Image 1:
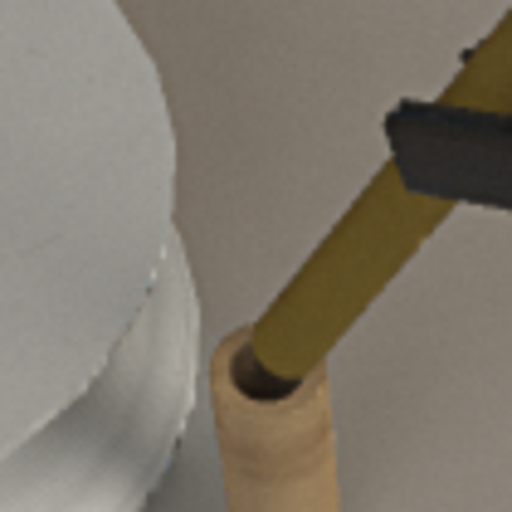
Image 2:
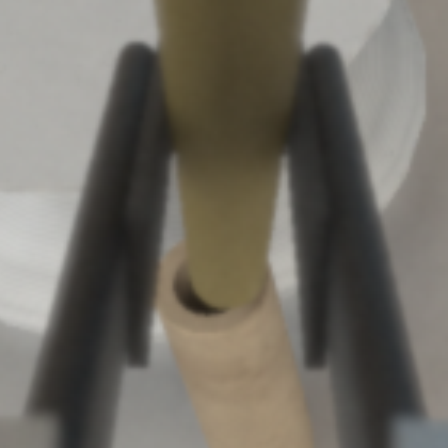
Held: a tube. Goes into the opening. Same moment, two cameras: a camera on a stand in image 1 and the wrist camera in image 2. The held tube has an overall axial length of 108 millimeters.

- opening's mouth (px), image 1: (267, 369)
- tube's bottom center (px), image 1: (286, 343)
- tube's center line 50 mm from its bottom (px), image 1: (432, 169)
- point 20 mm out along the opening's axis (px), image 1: (257, 281)
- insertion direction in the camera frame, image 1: [0.03, 0.43, 0.90]
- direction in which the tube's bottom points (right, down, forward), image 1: [-0.36, 0.28, 0.89]
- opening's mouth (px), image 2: (211, 280)
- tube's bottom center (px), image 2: (227, 268)
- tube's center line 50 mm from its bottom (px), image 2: (229, 161)
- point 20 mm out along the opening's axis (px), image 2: (181, 184)
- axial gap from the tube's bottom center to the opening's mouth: 4 mm
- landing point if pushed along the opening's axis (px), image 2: (233, 286)
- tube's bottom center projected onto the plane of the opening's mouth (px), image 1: (288, 360)

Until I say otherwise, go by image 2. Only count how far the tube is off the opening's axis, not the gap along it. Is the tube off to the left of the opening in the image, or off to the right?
It's off to the right.

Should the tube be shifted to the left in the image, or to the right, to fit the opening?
It should be shifted to the left.

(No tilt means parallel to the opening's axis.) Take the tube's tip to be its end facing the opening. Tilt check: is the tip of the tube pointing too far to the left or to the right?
left

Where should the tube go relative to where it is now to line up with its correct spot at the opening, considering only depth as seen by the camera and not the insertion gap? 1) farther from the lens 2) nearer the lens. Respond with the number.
1

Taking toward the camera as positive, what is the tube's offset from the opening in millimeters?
2 mm

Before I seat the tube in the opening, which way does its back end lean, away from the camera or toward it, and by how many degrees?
Toward the camera, by 24 degrees.

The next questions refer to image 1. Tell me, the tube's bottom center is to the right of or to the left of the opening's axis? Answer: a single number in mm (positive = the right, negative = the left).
3

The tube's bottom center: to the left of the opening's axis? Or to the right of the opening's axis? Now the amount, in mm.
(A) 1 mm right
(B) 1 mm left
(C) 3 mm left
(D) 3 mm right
D

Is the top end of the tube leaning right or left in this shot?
Right.

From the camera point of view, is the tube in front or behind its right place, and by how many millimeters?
Behind, 1 mm
